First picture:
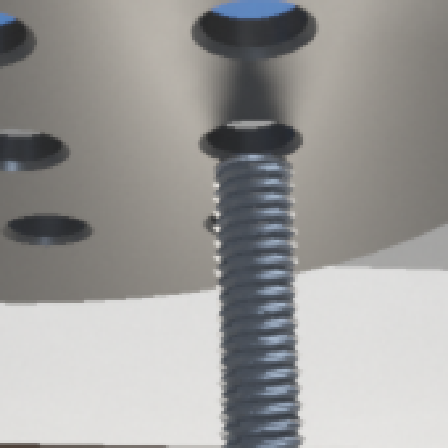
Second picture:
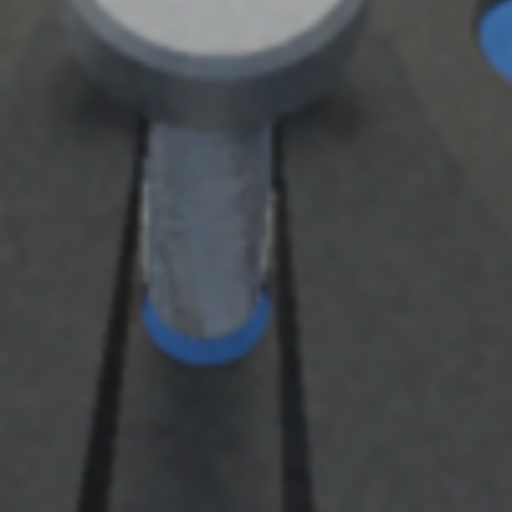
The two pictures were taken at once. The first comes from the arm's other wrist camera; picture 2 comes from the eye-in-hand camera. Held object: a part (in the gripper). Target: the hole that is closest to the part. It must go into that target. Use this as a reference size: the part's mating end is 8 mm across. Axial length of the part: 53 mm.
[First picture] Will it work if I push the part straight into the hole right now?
Yes. It's lined up and straight, so guide it straight in.
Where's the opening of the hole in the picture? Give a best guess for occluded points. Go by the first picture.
(251, 142)
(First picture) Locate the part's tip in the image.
(253, 166)
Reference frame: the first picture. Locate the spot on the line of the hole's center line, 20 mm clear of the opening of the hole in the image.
(260, 339)
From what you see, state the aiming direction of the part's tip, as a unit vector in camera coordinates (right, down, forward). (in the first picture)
[-0.04, -0.90, 0.42]
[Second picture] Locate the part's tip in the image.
(204, 288)
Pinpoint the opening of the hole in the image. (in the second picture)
(206, 301)
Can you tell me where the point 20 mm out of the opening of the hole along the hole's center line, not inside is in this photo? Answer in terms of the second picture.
(205, 200)
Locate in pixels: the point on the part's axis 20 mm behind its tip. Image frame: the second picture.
(208, 183)
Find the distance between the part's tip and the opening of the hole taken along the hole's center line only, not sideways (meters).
0.0025
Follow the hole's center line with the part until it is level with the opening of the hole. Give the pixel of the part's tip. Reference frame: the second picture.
(204, 299)
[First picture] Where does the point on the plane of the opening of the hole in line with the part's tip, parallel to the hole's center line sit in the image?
(252, 143)
